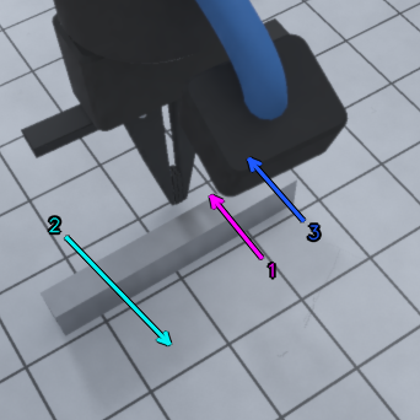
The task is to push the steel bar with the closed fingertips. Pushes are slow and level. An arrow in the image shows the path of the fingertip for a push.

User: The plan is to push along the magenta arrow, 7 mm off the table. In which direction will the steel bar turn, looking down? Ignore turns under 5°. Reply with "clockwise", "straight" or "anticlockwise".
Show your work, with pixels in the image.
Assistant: The push goes from (261, 257) to (211, 196).
In the image, it goes mostly up.
The center of mass is at (175, 245). Projected to the push's height, it's at (176, 249).
The push's line passes right of the center of mass.
Pushing up, right of the center of mass, turns it counterclockwise.
Answer: anticlockwise
